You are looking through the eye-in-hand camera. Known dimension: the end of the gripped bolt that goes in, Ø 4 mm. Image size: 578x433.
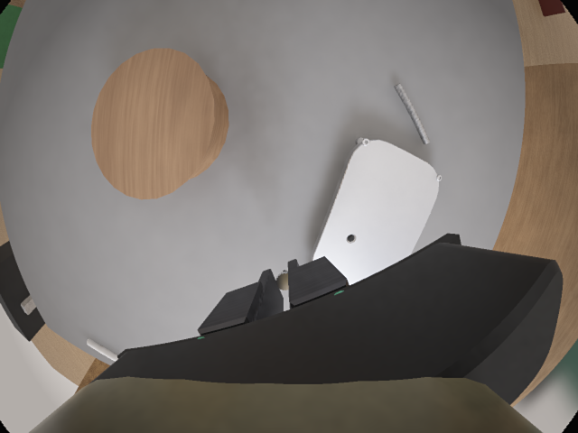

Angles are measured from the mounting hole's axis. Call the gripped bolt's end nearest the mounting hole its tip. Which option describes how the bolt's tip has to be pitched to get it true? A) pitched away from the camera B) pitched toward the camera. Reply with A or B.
B

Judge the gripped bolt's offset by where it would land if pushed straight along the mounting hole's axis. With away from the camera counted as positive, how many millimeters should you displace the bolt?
-3 mm

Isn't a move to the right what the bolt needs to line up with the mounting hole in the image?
Yes

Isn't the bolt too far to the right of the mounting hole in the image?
No

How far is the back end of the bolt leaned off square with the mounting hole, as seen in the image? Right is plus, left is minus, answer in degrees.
5°

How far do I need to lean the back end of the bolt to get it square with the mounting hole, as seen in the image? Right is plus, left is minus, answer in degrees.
-5°
